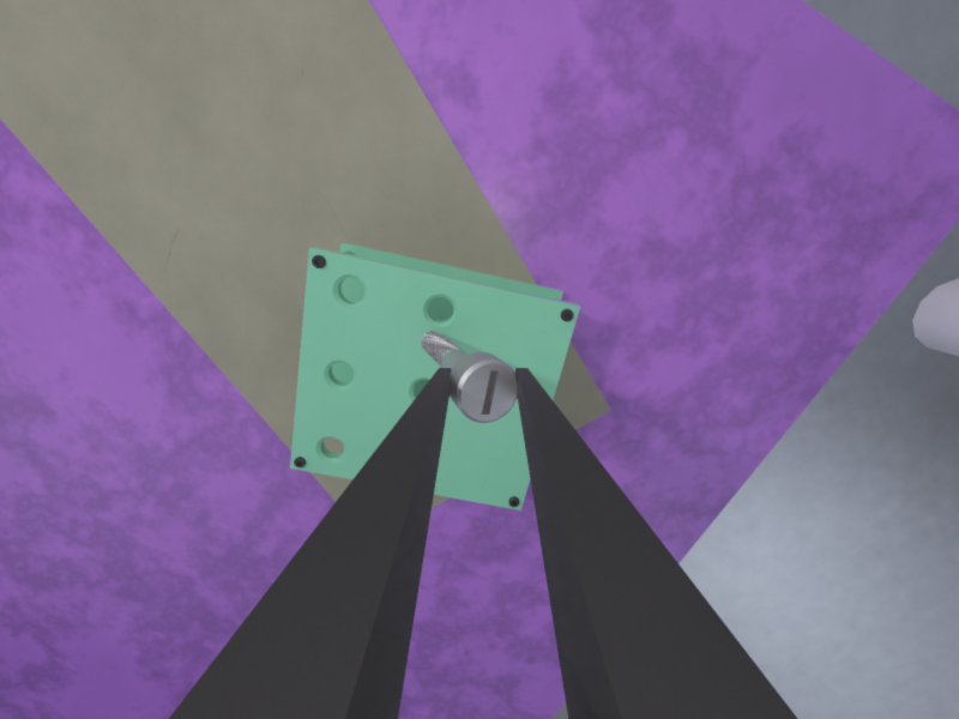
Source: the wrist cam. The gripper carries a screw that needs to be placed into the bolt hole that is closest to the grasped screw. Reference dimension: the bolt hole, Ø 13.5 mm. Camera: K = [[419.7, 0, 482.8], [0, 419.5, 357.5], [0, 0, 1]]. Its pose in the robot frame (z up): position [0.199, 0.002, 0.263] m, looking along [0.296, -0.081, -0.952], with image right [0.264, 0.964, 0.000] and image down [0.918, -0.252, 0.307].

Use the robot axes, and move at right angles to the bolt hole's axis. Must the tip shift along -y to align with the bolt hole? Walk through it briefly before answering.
Move right ≈ 4.1 mm, along [0.26, 0.96, 0.00]
Move toward the bottom of the picture ≈ -15.1 mm, along [0.96, -0.26, 0.00]
y: 4.1 × 0.96 + -15.1 × -0.26 = 7.9 mm
Answer: no
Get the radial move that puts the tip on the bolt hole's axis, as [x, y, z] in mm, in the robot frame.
[-13.5, 8.0, 0.0]
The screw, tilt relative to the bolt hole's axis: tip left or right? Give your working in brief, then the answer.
Tip at (432, 341)
50 mm back along its center line: (462, 368)
If it were straight, that would be at (417, 376)
The difference has a component of 44.7 px right
At about 2.53 px/mm, that's 44.7 / 2.53 = 17.7 mm
Its rear end leans asin(17.7 / 50) = 21° that way, so its tip points left
Answer: left
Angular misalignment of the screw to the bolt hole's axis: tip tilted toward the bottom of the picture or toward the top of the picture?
down
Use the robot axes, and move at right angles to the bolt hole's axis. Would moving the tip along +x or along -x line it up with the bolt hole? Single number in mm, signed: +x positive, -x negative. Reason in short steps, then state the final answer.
Move right ≈ 4.1 mm, along [0.26, 0.96, 0.00]
Move toward the bottom of the picture ≈ -15.1 mm, along [0.96, -0.26, 0.00]
x: 4.1 × 0.26 + -15.1 × 0.96 = -13.4 mm
Answer: -13.4
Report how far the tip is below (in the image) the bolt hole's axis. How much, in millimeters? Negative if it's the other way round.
15.1
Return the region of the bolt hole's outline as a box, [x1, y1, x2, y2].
[426, 297, 453, 323]
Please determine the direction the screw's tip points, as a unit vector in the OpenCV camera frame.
[-0.35, -0.25, 0.90]
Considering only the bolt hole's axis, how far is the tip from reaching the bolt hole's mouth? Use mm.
Hard to tell from nearly end-on: about 0 to 22 mm. A side view would help.
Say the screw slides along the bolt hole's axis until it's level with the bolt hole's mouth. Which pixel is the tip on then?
(433, 339)
